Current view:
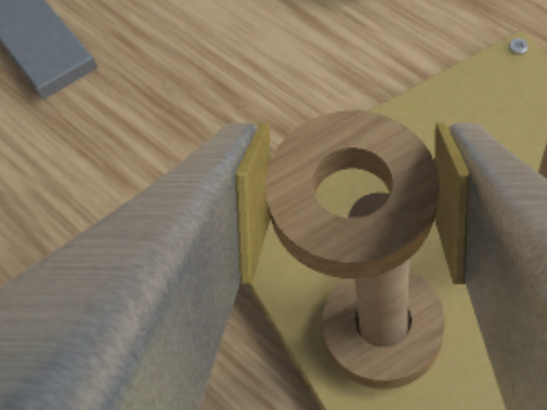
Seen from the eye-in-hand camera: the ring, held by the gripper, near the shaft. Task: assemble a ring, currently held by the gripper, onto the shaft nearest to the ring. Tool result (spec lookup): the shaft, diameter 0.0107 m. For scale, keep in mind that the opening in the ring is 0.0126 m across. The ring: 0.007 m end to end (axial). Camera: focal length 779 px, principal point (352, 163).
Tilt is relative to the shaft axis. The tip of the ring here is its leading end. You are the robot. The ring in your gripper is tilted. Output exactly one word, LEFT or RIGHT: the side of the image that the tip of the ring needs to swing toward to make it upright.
RIGHT
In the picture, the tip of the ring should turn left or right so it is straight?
right
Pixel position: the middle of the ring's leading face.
(352, 201)
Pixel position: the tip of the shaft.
(379, 219)
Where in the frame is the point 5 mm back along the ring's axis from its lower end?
(352, 187)
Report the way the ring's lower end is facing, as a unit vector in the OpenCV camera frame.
[0.00, 0.51, 0.86]
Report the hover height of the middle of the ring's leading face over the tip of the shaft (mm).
7 mm
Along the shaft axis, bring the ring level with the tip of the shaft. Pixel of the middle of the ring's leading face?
(354, 221)
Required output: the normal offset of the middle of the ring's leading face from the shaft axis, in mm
4 mm
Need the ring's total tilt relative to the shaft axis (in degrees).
3°
